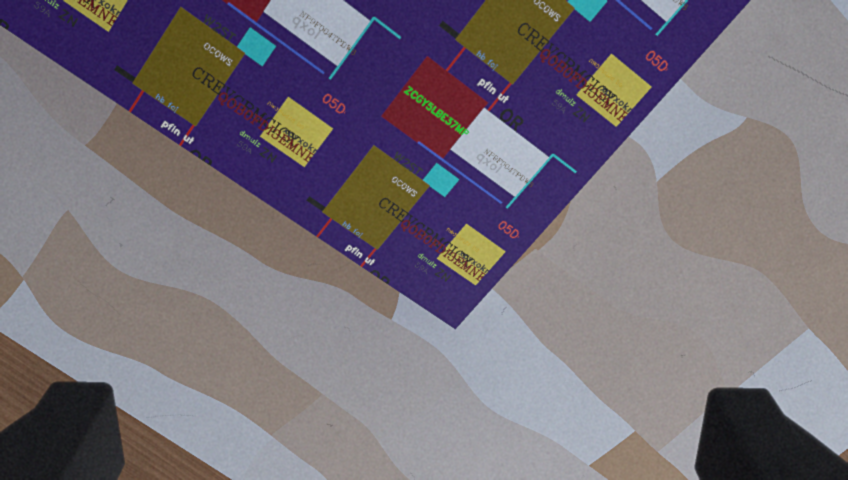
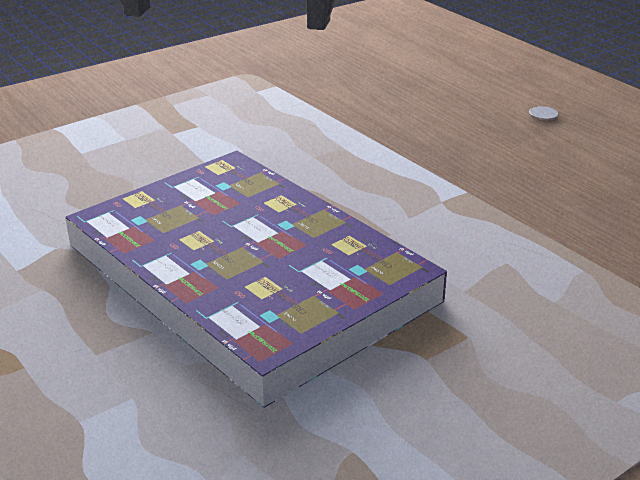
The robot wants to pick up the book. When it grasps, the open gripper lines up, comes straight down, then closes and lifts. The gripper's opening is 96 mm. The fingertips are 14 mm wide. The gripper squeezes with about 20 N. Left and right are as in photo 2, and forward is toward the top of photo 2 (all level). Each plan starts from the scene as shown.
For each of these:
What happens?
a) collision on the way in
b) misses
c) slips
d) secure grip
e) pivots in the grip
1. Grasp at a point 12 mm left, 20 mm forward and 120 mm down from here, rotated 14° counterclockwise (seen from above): c
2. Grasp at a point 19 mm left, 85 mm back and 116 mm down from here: a
